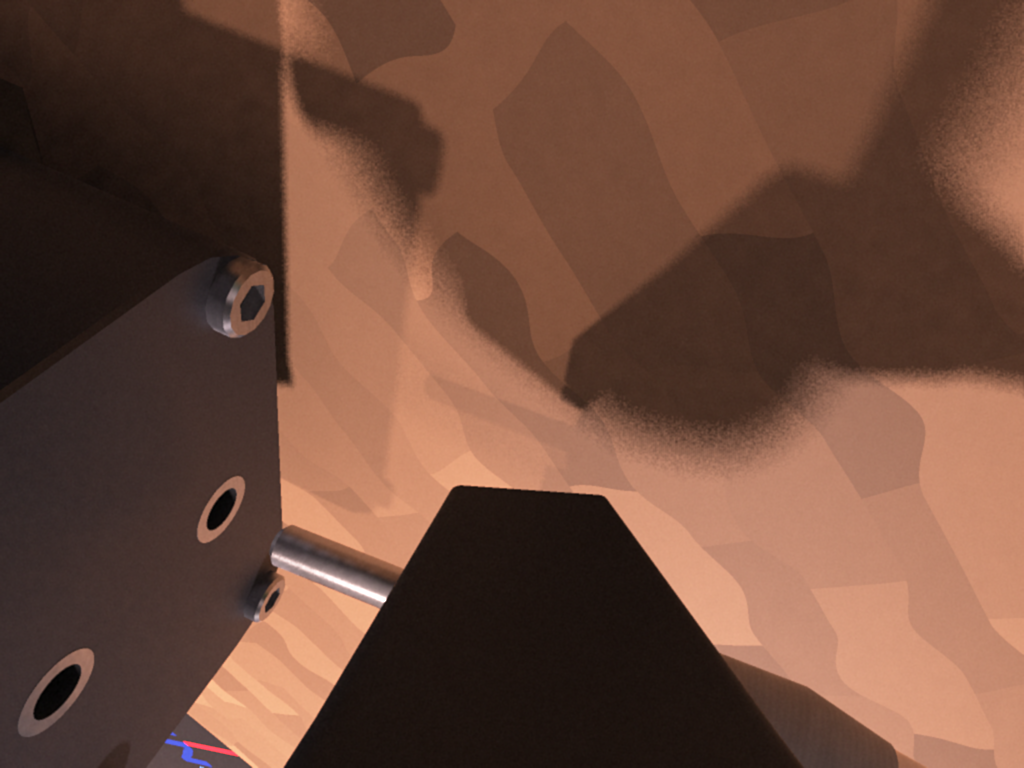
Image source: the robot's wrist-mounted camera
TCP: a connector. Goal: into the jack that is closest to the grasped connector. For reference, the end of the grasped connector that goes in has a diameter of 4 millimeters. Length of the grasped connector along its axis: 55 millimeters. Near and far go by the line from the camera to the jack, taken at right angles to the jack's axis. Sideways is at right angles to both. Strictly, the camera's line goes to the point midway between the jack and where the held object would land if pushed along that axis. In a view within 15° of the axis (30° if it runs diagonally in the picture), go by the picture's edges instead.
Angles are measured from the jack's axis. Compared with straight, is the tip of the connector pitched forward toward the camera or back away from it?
The tip is pitched back away from the camera.
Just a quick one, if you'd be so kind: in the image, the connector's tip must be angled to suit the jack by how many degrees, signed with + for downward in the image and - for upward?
-4°
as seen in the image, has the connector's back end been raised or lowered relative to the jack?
it's been raised.
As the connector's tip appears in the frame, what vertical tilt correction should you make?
Tip tilted up
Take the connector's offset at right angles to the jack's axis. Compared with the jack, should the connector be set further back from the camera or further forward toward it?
Further back
